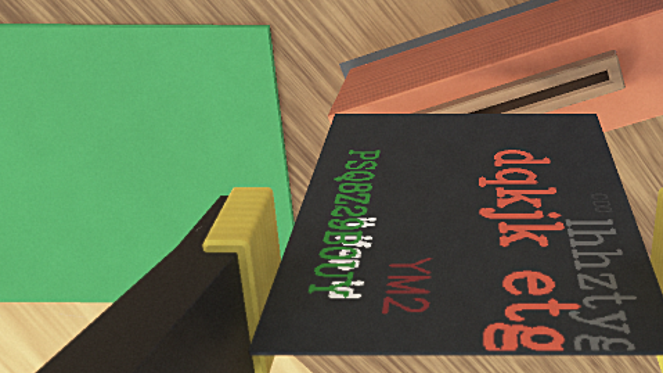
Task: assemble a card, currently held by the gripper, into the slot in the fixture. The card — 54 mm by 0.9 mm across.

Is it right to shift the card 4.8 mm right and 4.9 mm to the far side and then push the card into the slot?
No. Swing the card's rear end 2° left, pivoting on its tip. Turn it 19° counterclockwise, as seen from its rear end. Then make that move, and guide it straight in.

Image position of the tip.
[465, 115]

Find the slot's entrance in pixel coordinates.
[488, 113]

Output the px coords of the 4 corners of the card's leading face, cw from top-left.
[341, 113], [589, 113], [589, 117], [341, 117]

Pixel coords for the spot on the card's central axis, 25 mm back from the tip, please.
[465, 162]

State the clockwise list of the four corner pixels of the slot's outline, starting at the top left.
[372, 143], [607, 71], [609, 80], [376, 152]

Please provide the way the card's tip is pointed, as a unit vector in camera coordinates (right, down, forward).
[0.00, -0.50, 0.86]

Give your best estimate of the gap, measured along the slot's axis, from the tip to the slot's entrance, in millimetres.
16.1

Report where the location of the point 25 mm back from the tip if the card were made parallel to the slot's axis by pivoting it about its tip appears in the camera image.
[460, 163]

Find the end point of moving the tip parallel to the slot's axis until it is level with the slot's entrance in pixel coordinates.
[468, 90]
